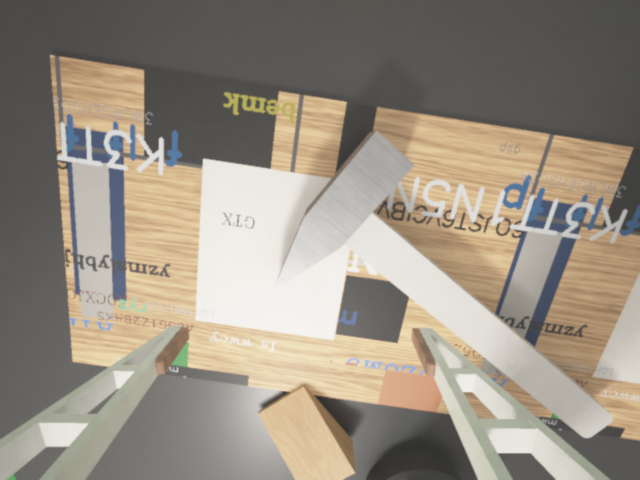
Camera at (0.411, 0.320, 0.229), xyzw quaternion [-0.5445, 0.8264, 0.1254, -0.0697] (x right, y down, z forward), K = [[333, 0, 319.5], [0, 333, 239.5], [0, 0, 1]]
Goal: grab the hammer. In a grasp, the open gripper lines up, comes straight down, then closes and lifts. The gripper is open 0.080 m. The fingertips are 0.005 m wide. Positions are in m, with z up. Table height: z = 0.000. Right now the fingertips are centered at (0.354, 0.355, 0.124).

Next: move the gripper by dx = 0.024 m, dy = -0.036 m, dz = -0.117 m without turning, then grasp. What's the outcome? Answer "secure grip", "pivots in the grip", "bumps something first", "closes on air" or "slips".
pivots in the grip
